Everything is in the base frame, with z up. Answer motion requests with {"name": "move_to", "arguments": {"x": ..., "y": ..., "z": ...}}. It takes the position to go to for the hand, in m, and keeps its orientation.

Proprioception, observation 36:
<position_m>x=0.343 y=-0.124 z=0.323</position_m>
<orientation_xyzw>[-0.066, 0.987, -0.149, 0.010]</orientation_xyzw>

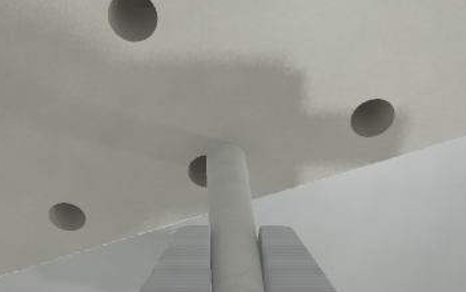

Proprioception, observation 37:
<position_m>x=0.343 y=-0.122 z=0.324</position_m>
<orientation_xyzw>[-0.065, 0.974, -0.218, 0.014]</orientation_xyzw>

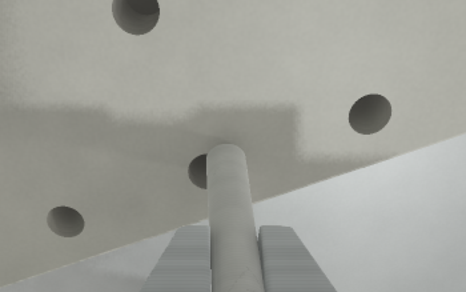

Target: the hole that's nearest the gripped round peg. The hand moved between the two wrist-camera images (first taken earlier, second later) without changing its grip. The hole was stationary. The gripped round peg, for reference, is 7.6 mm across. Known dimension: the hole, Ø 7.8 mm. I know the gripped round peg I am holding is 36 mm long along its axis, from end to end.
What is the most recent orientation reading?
[-0.065, 0.974, -0.218, 0.014]
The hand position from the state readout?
x=0.343 y=-0.122 z=0.324
